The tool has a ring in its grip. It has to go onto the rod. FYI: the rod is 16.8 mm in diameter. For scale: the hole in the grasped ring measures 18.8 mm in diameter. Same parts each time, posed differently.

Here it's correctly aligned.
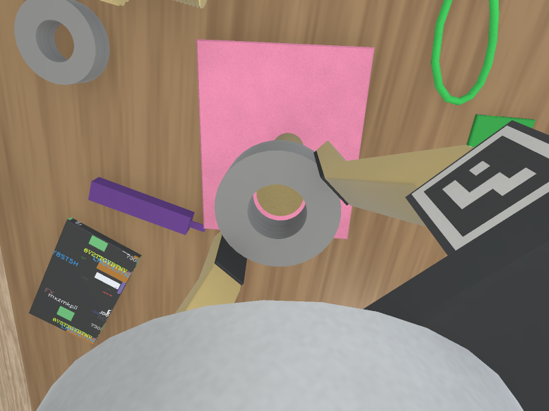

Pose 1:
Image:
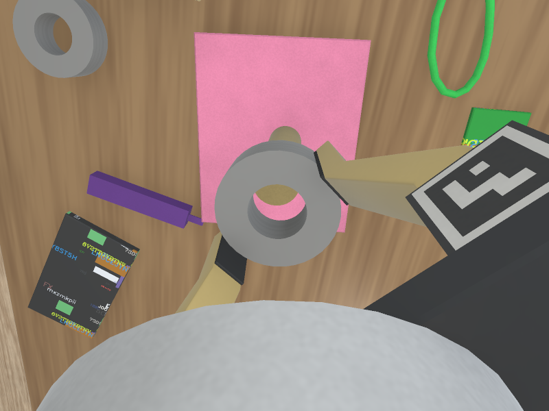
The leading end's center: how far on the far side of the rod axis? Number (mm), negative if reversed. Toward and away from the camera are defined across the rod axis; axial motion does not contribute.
2.8
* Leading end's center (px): (279, 196)

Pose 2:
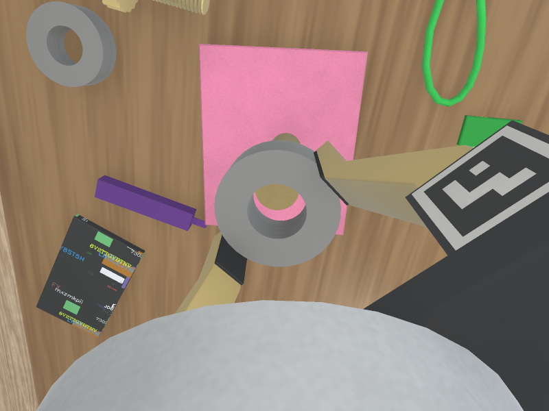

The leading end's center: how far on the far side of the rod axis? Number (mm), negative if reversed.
-1.7
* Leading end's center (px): (280, 196)

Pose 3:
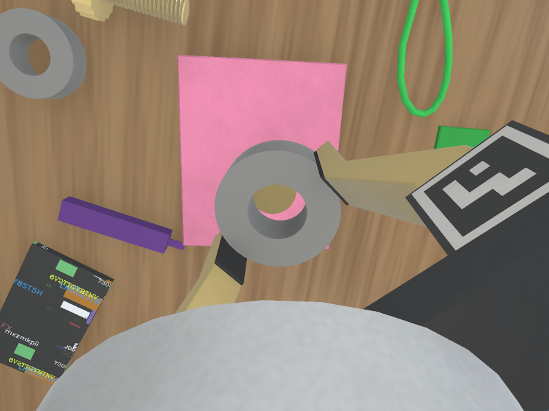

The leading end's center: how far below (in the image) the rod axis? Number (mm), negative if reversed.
0.7
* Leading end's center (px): (279, 196)

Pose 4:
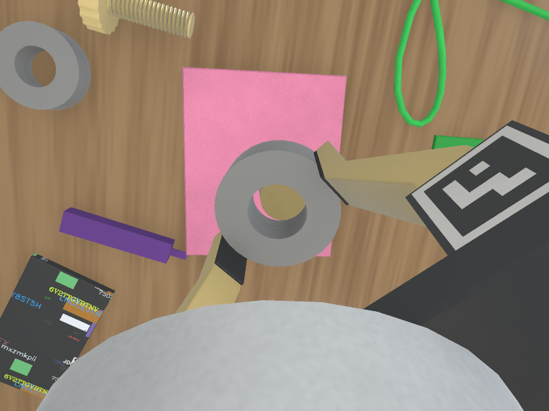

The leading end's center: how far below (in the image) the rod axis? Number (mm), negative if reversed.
-2.2
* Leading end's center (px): (279, 196)

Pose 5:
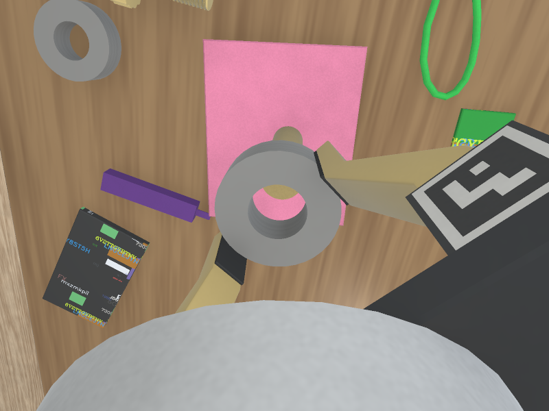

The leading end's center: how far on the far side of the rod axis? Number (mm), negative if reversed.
-0.1
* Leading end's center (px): (279, 196)
